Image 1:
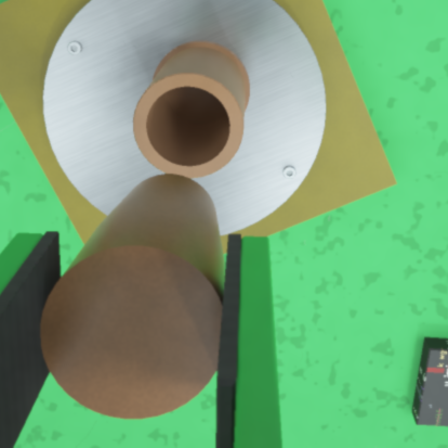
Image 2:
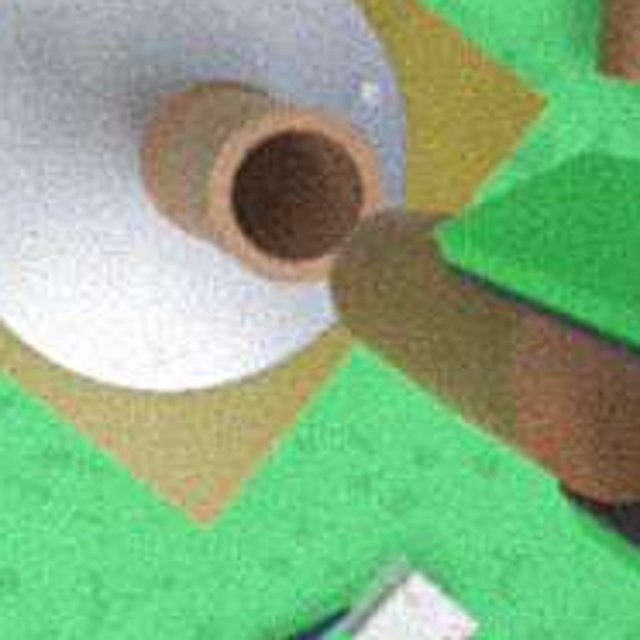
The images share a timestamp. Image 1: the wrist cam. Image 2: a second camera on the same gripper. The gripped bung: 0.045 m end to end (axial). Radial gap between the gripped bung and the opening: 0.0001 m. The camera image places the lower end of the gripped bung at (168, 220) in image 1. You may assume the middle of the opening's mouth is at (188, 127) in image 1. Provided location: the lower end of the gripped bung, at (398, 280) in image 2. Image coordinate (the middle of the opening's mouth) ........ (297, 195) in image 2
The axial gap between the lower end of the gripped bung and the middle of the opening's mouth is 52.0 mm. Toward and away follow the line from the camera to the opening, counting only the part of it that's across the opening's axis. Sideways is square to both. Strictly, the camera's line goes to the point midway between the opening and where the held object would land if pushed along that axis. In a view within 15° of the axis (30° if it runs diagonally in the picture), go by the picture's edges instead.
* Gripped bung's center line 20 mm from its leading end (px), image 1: (156, 259)
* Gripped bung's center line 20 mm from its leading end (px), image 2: (484, 315)
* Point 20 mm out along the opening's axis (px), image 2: (339, 215)
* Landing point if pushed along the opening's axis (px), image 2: (275, 213)
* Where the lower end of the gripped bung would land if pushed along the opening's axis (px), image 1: (191, 143)

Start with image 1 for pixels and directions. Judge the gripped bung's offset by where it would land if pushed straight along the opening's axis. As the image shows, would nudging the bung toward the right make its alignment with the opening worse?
Yes

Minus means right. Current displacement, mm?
-2.8 mm

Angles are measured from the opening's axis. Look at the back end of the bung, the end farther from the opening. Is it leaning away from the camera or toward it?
Toward it

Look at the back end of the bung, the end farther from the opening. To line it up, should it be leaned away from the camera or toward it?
Away

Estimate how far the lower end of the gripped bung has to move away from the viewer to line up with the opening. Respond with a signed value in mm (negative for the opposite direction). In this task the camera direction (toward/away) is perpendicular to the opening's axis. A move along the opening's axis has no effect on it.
-5.2

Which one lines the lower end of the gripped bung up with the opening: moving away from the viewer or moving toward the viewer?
Toward

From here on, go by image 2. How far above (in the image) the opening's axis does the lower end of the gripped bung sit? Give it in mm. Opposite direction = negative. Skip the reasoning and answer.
-5.4

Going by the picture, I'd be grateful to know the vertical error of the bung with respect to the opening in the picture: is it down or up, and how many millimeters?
Down, 5.4 mm
